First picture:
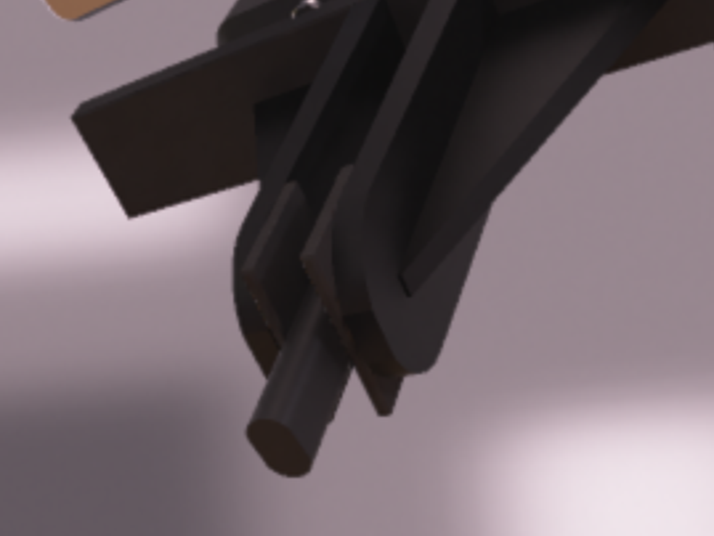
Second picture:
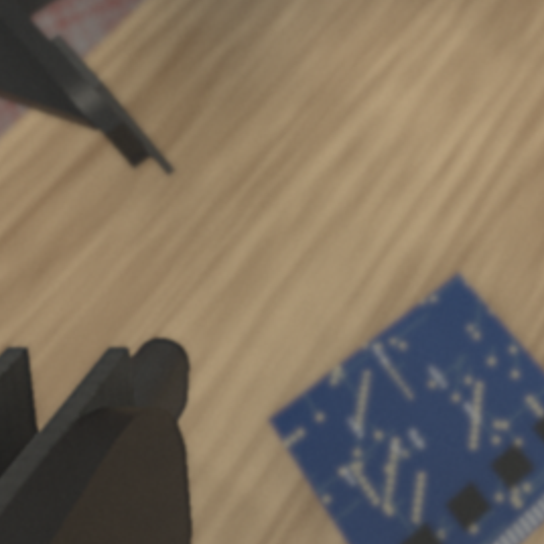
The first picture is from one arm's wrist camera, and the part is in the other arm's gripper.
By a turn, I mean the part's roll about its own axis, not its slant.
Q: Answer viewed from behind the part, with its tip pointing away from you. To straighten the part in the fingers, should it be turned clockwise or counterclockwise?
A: Counterclockwise
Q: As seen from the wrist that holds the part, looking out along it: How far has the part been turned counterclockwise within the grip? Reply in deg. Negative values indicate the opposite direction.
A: -6
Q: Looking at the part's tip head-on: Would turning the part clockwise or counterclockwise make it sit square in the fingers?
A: Clockwise
